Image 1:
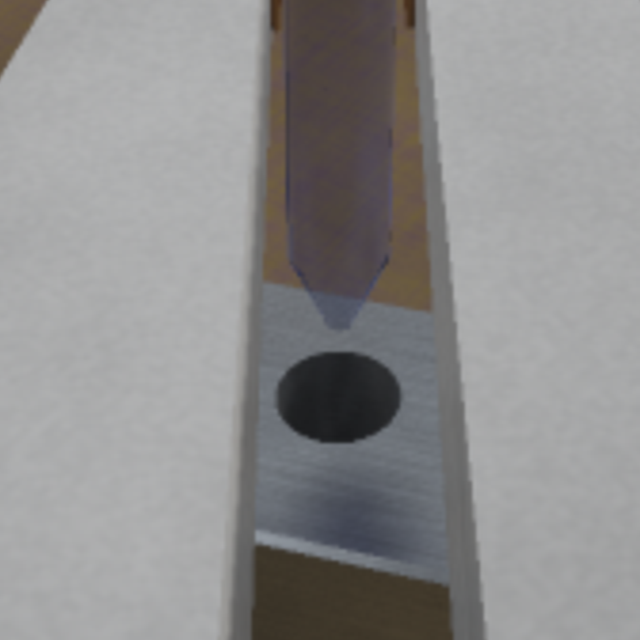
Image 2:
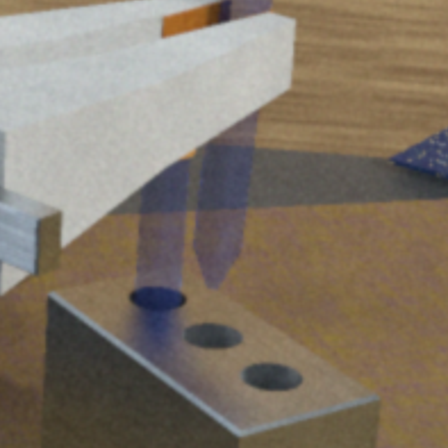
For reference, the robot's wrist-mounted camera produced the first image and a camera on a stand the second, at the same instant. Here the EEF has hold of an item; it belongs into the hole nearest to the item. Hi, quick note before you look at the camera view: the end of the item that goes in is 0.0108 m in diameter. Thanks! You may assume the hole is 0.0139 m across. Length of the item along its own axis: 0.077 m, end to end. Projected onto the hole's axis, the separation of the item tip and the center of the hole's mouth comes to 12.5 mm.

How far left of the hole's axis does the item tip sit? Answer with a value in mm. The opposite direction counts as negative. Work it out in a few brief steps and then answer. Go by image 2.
Lower end at [212, 287], hole at [212, 336]
Gap along the axis ≈ 12.5 mm
Pushed straight in, it lands at [208, 338]
Its miss has a component of 3.4 px left
Scale that way ≈ 4.43 px/mm
Offset = 3.4 / 4.43 = 0.8 mm
=> 0.8

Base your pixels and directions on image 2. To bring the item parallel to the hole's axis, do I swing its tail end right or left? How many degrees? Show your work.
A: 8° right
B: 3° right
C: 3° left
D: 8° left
Lower end at [212, 287]
50 mm back along its center line: [237, 73]
If it were straight, that would be at [227, 74]
The difference has a component of 10.1 px right
At about 4.63 px/mm, that's 10.1 / 4.63 = 2.2 mm
Its tail end leans asin(2.2 / 50) = 3° that way, so its lower end points left
=> C

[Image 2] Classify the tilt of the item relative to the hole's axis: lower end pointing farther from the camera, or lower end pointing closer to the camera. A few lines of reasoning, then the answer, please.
If it were straight, the item would be seen about 66° from end-on
It's seen about 68° from end-on
Its tail end leans 68 - 66 = 2° farther from the camera, so its lower end points closer to the camera
=> Closer
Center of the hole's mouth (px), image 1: [338, 396]
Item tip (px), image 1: [338, 322]
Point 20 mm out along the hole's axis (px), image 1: [335, 259]
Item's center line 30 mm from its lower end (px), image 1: [339, 88]
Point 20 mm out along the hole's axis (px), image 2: [218, 254]
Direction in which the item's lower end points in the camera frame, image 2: [-0.12, 0.95, 0.29]
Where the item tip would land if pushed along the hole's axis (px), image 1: [340, 406]
